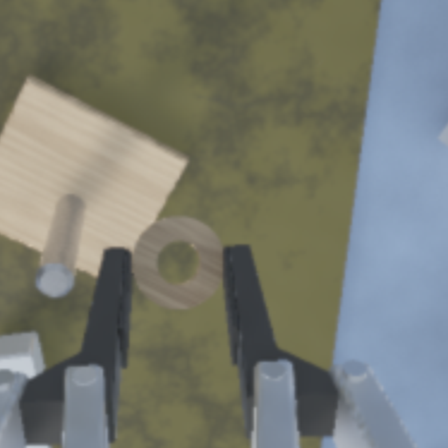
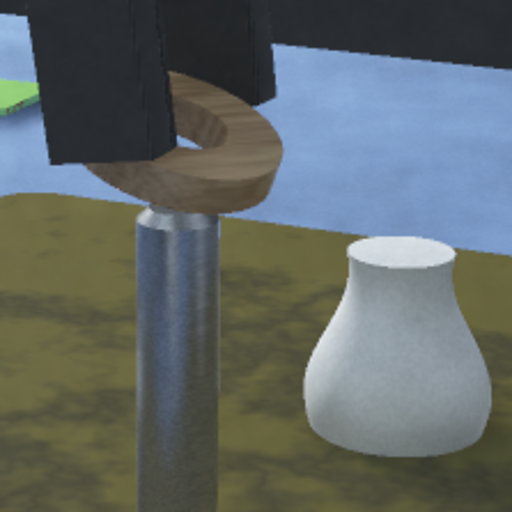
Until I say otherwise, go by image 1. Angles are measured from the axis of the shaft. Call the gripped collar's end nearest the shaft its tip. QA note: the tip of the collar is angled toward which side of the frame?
Left
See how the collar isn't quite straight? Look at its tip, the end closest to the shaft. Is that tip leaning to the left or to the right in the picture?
Left
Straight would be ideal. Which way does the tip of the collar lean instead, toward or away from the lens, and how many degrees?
Away from the lens, 21°
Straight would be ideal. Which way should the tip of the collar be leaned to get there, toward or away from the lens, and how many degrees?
Toward the lens, 21°
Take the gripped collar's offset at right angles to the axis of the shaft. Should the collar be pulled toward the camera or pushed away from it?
pushed
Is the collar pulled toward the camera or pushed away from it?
pulled
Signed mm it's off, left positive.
-30.9 mm
